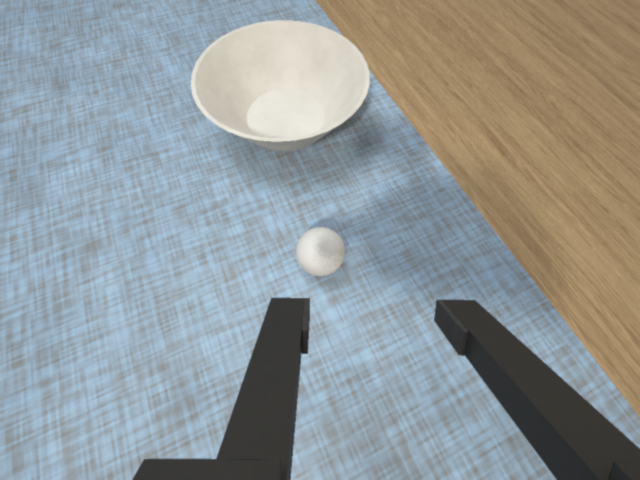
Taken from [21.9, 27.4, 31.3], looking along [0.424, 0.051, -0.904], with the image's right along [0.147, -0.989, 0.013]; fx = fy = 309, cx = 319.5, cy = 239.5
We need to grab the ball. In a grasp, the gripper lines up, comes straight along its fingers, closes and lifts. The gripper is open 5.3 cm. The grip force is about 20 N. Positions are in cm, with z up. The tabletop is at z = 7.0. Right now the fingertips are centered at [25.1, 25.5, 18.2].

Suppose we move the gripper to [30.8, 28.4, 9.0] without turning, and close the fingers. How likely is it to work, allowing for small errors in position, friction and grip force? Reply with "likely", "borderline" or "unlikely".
likely
